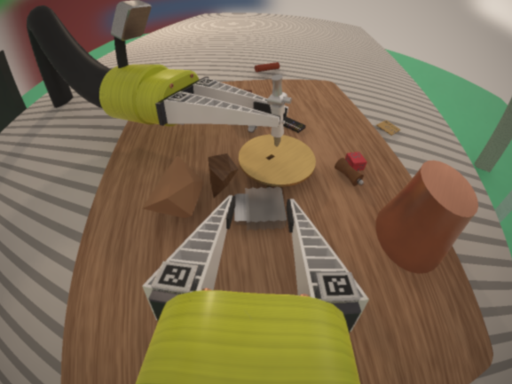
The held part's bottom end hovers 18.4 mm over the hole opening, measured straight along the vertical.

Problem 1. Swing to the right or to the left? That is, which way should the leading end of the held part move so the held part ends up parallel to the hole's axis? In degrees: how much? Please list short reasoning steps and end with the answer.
Leading end at (277, 145)
50 mm back along its center line: (277, 102)
If it were straight, that would be at (281, 100)
The difference has a component of 3.8 px to the left
At about 1.16 px/mm, that's 3.8 / 1.16 = 3.3 mm
Its tail end leans asin(3.3 / 50) = 4° that way, so its leading end points to the right
Answer: left, 4°
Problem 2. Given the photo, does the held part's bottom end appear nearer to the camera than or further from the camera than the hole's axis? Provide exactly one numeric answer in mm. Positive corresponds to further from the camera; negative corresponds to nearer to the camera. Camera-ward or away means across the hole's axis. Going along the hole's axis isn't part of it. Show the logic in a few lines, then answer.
Leading end at (277, 145), hole at (270, 157)
Gap along the axis ≈ 18.4 mm
Pushed straight in, it lands at (276, 159)
Its miss has a component of 1.5 px nearer to the camera
Scale that way ≈ 0.61 px/mm
Offset = 1.5 / 0.61 = 2.5 mm
Answer: -2.5
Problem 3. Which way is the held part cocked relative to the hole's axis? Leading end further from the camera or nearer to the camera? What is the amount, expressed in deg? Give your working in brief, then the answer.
If it were straight, the held part would be seen about 53° from end-on
It's seen about 48° from end-on
Its tail end leans 53 - 48 = 5° nearer to the camera, so its leading end points further from the camera
Answer: further, 5°
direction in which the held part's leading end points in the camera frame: [0.06, 0.59, 0.81]
